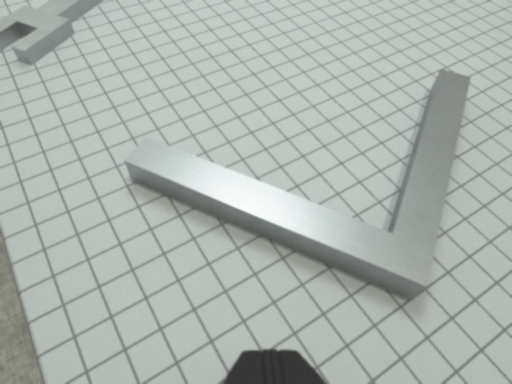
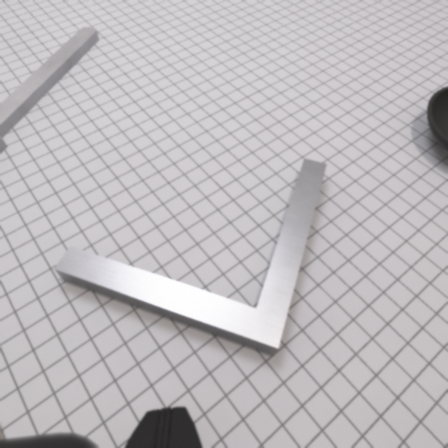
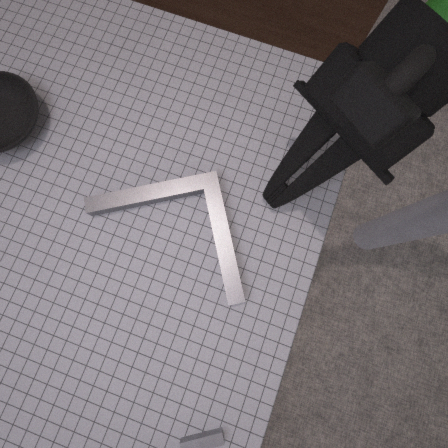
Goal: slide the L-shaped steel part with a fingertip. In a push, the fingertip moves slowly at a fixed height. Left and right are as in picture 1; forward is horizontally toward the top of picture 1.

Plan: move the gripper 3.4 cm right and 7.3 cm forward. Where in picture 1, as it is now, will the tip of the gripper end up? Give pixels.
(340, 189)

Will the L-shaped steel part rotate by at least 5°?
No

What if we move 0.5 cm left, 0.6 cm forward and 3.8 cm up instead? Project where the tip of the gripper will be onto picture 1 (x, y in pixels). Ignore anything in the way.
(258, 300)

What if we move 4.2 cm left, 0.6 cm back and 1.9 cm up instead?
(131, 361)
